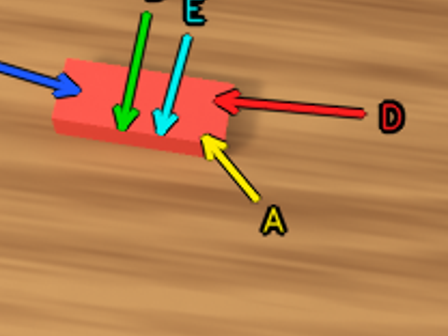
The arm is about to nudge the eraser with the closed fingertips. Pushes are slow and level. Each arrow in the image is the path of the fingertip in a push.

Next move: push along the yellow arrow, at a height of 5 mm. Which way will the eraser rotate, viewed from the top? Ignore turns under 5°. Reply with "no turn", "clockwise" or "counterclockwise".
counterclockwise
